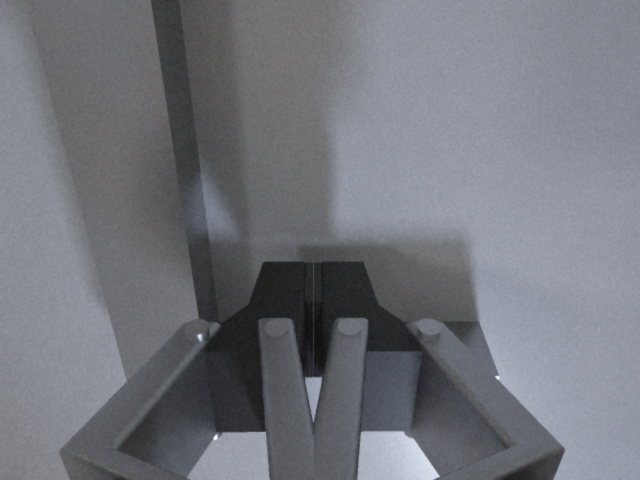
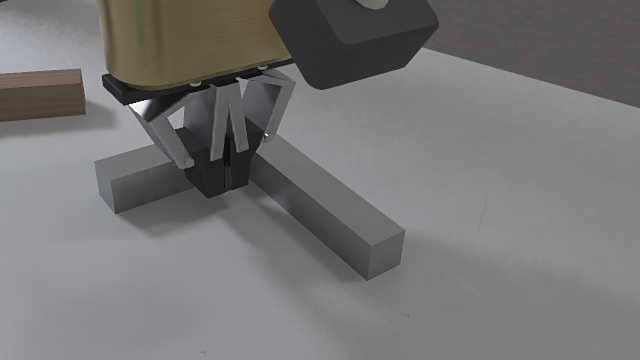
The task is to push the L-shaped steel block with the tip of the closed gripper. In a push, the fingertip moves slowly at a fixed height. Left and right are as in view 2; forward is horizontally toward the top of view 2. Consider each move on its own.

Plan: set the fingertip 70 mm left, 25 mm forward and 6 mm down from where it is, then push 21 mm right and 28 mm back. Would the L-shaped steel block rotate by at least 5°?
Yes.

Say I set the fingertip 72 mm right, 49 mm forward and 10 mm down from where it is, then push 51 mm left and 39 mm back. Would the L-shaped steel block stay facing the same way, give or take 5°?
Yes.

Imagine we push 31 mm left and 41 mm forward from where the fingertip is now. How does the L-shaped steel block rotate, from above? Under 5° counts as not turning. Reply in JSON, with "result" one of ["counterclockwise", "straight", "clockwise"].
{"result": "clockwise"}

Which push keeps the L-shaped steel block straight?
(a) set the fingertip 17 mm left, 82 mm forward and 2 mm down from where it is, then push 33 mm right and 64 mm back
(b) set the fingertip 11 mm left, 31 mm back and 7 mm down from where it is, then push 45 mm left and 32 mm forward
(a)

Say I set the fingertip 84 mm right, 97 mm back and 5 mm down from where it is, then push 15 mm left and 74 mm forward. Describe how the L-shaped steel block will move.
It slides, and turns counterclockwise by about 15° (seen from above).

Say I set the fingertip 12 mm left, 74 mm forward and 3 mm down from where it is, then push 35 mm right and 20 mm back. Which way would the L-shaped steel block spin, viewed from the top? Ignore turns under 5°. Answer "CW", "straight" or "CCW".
CW

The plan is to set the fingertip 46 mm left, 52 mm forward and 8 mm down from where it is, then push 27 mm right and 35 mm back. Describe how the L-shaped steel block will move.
It slides, and turns counterclockwise by about 5° (seen from above).

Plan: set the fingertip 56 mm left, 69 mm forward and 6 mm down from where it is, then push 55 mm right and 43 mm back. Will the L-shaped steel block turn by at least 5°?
No

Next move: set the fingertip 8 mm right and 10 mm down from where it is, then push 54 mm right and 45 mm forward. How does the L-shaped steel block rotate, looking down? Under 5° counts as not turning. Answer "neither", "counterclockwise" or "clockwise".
neither

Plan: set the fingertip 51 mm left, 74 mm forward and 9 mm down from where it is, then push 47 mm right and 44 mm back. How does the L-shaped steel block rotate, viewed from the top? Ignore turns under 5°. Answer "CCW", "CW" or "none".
none

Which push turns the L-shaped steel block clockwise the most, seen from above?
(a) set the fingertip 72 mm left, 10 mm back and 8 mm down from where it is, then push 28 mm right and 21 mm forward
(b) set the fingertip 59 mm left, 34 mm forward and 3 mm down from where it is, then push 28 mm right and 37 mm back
(a)

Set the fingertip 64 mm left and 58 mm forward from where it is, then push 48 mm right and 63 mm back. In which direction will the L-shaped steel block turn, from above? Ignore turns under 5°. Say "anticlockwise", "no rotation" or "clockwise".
anticlockwise
